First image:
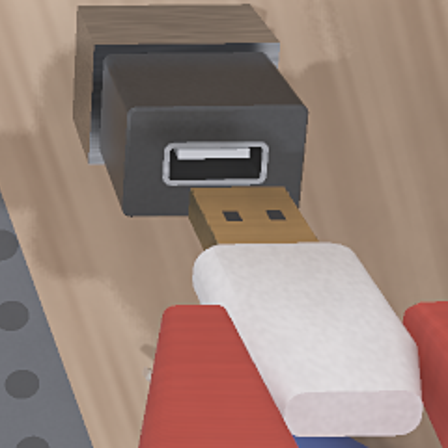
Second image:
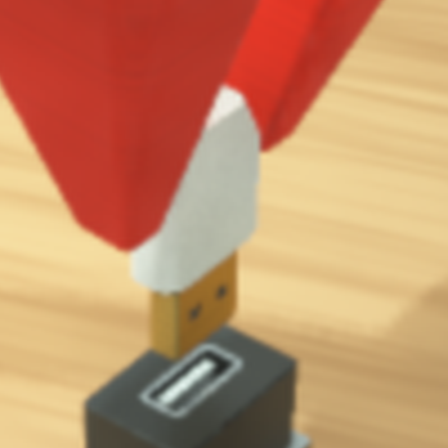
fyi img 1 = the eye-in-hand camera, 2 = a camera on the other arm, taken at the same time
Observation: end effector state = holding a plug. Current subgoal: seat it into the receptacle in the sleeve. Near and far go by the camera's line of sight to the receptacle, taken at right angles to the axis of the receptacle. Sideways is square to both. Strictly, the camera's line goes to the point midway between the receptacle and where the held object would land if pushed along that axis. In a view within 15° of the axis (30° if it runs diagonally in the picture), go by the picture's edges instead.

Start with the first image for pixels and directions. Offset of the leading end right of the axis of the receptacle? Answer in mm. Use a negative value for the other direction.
0.0

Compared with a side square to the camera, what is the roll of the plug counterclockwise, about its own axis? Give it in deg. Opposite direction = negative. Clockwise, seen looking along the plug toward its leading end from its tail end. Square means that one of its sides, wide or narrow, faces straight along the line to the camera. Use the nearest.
-29.1

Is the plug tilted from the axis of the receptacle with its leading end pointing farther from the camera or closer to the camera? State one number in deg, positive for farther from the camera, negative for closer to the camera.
0.5

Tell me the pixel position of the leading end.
(235, 201)

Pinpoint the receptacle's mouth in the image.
(215, 163)

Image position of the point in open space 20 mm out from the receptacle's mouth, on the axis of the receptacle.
(274, 271)

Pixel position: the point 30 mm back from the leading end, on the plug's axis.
(345, 400)

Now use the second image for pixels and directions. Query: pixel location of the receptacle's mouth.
(192, 379)

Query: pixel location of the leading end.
(193, 331)

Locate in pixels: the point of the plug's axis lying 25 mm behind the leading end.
(196, 162)

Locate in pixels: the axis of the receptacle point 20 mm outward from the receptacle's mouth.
(196, 252)

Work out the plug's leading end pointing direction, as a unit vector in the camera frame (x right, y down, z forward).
[0.00, 0.79, 0.62]

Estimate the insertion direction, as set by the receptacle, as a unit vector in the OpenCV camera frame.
[0.00, 0.78, 0.63]

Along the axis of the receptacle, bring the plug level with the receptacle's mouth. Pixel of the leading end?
(191, 380)

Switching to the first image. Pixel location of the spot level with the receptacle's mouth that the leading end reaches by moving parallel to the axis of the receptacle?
(214, 163)
